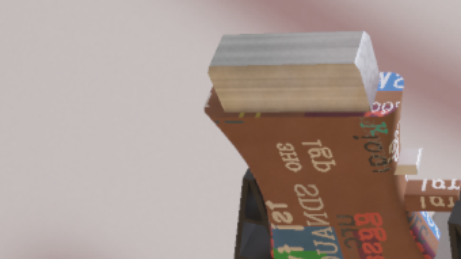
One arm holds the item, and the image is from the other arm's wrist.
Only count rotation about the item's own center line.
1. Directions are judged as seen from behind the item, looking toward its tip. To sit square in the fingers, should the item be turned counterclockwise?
Yes
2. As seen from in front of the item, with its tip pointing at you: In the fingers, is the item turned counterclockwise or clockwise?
Counterclockwise
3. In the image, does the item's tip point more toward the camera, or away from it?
Toward
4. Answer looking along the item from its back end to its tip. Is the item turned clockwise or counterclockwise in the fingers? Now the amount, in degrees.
Clockwise, 10.0°
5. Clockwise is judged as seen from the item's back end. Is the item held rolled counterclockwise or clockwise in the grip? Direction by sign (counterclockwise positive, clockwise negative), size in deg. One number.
-10.0
